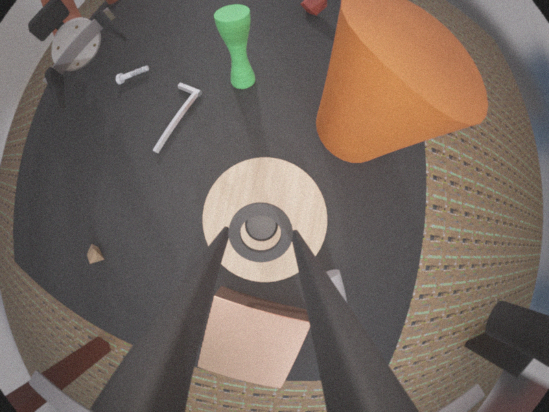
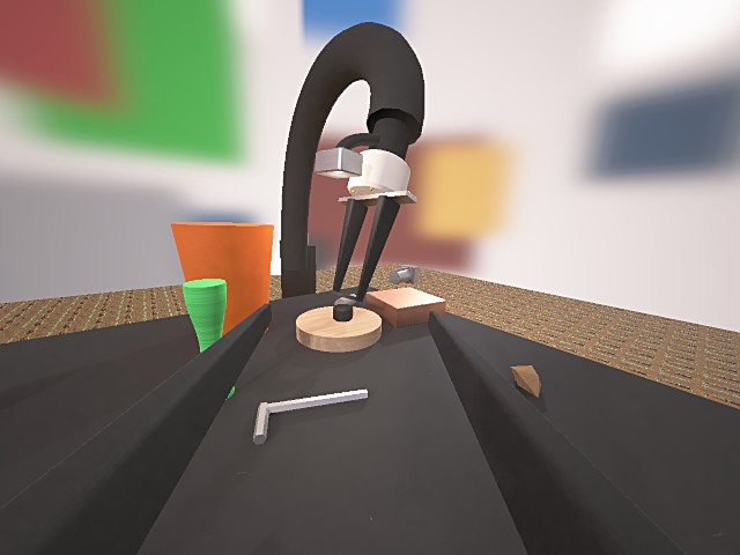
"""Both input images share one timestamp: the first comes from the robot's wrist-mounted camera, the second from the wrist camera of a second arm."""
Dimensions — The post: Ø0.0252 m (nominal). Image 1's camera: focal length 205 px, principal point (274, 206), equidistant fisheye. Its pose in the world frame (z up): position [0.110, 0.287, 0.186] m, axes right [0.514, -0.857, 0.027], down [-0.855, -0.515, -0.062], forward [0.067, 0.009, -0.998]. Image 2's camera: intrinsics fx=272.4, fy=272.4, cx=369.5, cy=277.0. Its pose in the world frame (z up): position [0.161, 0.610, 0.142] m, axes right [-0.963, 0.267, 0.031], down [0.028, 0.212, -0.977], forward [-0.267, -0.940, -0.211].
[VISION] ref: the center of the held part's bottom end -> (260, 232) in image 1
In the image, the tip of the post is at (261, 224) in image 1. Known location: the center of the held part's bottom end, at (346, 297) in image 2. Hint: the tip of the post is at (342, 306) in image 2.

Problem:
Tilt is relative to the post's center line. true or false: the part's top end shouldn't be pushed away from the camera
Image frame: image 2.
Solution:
true

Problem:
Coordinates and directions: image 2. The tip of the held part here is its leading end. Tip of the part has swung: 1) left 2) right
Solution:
1

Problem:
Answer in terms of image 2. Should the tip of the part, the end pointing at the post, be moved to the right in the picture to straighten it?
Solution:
Yes

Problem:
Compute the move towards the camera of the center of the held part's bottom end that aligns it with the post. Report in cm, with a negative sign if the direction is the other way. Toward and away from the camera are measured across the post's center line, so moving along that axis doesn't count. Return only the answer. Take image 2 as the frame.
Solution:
0.3

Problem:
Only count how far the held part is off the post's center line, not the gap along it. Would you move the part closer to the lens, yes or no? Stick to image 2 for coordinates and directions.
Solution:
Yes

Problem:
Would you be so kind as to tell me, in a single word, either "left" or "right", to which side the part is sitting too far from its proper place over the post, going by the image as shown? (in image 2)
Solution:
right

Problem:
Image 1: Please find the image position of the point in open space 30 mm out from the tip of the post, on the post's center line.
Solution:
(259, 226)

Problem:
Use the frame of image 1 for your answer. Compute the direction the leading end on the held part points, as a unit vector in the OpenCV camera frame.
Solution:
[-0.04, -0.30, 0.95]

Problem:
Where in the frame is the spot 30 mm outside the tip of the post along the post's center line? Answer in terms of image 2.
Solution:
(343, 283)

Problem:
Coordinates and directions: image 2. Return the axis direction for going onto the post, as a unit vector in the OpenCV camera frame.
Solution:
[-0.03, 0.98, 0.21]

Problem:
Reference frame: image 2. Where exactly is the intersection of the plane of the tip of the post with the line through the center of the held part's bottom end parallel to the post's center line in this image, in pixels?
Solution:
(346, 305)

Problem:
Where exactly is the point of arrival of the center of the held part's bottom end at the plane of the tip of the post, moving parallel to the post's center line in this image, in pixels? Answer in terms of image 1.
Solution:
(261, 231)
